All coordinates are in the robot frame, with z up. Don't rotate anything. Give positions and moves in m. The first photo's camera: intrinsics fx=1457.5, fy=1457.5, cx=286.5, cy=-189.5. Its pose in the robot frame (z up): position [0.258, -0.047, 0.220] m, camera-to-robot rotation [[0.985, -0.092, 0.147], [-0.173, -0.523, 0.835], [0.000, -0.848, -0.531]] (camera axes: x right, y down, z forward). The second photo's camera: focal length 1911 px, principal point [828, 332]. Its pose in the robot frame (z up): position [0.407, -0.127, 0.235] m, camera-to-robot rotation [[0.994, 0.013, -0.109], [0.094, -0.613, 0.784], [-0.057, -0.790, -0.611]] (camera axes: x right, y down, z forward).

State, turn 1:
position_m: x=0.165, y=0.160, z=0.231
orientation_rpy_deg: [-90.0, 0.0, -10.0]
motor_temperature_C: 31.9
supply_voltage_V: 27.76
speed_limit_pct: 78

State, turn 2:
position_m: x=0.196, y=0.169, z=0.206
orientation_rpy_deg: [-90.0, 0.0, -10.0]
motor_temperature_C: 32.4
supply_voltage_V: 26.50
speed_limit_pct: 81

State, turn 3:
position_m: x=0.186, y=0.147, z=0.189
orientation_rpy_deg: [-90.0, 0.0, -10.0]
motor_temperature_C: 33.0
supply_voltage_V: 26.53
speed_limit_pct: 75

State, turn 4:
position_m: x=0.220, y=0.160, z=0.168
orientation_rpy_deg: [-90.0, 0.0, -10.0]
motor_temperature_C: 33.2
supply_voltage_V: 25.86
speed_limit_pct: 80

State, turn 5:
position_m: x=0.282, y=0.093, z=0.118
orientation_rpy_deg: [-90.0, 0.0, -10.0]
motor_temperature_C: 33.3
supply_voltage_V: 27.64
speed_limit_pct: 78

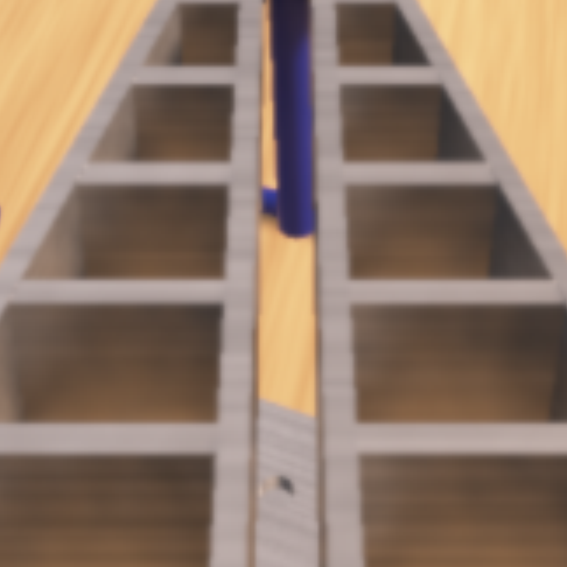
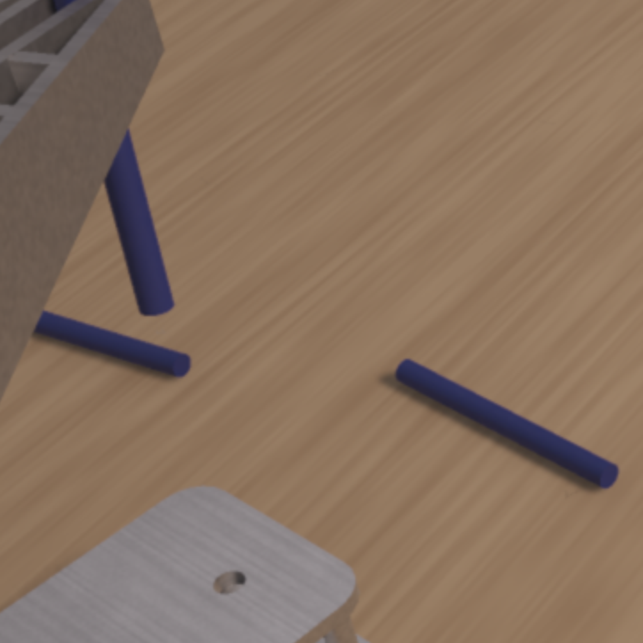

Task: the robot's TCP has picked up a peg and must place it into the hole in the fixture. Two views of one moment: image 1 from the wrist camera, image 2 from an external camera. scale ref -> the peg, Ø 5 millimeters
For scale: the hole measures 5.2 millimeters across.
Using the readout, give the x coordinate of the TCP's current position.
0.282
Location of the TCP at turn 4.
x=0.220, y=0.160, z=0.168
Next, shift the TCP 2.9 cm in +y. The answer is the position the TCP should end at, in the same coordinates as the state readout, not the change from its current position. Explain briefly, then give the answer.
Now at x=0.282, y=0.093, z=0.118
Move by x=0.000, y=0.029, z=0.000
x: 0.282 + 0.000 = 0.282
y: 0.093 + 0.029 = 0.122
z: 0.118 + 0.000 = 0.118
=> x=0.282, y=0.122, z=0.118
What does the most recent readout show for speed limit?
78%
